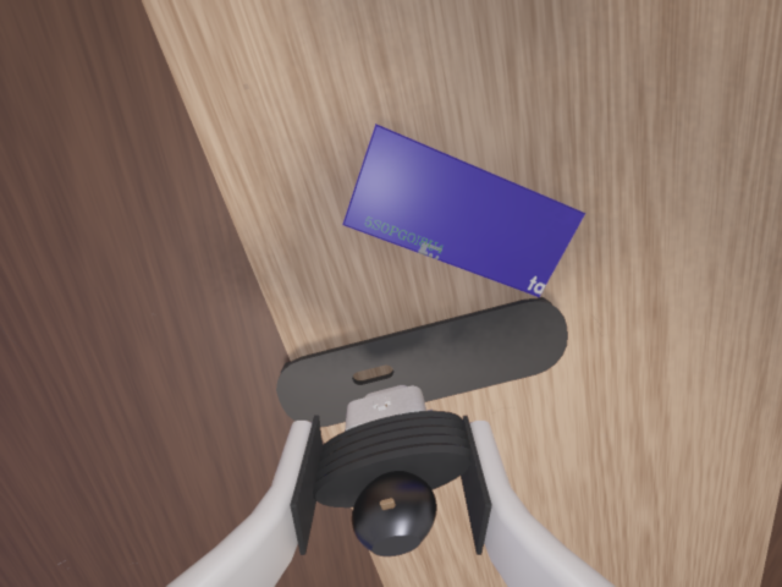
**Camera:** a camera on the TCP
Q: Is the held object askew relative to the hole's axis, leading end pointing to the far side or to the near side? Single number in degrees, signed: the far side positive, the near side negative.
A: 0
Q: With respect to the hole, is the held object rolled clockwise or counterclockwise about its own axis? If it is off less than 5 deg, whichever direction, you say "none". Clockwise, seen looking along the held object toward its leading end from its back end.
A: none
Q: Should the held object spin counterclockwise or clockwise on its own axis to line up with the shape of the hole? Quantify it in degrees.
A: Clockwise, 1 deg
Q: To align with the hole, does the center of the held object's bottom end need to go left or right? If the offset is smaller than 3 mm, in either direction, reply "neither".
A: Left
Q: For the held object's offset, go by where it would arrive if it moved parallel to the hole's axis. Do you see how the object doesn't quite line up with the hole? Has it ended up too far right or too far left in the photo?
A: It's ended up too far right.
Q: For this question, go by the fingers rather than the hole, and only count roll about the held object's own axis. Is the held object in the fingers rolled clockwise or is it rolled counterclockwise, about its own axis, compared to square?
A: Counterclockwise
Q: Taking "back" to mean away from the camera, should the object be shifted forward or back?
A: back
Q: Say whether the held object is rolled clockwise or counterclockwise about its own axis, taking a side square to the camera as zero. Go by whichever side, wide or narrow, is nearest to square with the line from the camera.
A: Counterclockwise
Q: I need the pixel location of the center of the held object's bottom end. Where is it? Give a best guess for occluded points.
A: (387, 396)
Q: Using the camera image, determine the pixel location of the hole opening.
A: (373, 375)
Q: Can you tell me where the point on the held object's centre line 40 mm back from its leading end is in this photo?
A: (394, 524)
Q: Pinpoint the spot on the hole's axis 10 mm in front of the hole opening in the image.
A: (372, 392)
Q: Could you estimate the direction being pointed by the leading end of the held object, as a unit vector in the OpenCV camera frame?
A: [-0.05, -0.34, 0.94]
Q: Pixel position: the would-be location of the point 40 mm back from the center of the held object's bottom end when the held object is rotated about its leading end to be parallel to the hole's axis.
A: (394, 524)
